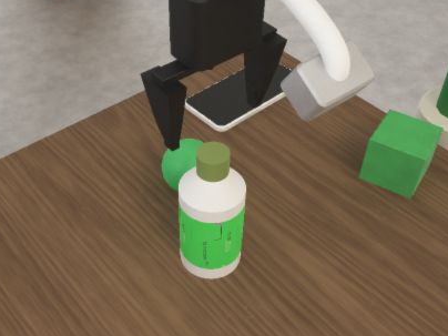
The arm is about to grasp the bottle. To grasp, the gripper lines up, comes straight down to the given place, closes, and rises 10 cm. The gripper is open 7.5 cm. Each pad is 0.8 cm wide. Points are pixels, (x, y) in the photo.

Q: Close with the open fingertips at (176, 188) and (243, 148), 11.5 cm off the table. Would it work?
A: Yes.
